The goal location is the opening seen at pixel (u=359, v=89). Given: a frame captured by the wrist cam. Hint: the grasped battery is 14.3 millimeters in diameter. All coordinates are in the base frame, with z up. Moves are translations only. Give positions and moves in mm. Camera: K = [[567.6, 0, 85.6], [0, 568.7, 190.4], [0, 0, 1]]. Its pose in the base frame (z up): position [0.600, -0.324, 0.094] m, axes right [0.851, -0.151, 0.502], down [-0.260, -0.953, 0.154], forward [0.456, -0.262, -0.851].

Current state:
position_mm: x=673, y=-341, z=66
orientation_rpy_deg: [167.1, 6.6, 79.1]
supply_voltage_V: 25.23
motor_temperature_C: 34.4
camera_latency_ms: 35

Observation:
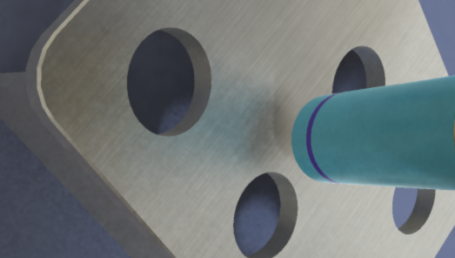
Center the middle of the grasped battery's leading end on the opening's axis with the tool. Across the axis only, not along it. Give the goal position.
x=690, y=-336, z=66
